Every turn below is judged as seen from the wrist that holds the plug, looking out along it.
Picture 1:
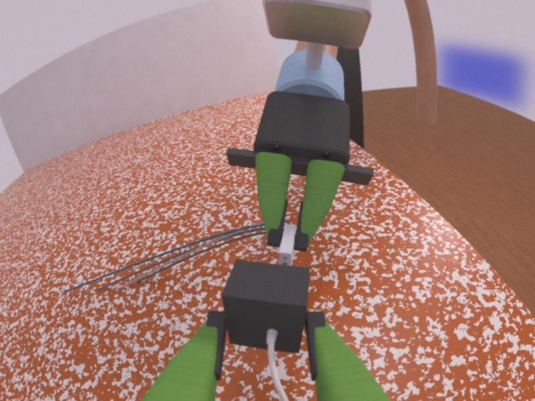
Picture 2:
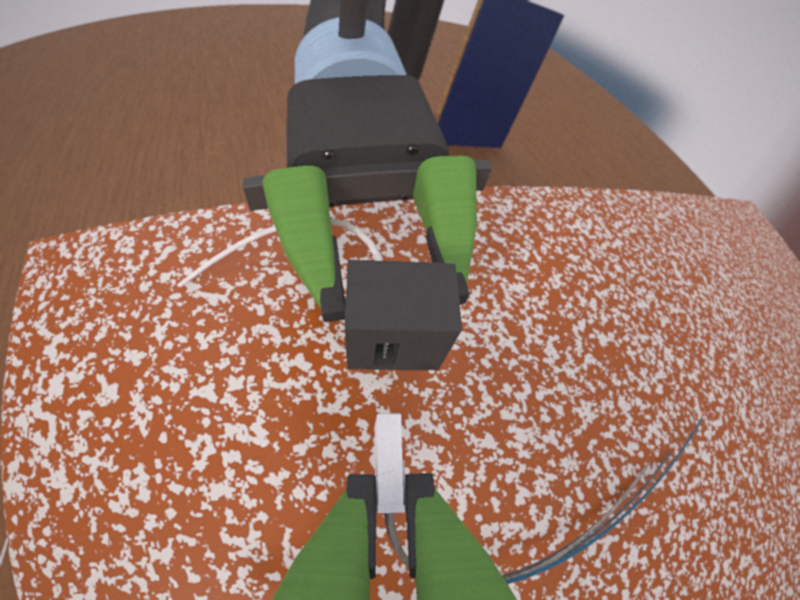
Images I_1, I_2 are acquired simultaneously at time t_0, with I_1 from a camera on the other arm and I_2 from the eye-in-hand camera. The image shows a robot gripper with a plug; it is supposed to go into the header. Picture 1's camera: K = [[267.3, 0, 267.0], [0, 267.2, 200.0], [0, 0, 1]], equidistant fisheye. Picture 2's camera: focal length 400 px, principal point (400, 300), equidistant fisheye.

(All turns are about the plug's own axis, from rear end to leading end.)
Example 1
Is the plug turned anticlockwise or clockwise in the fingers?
Clockwise
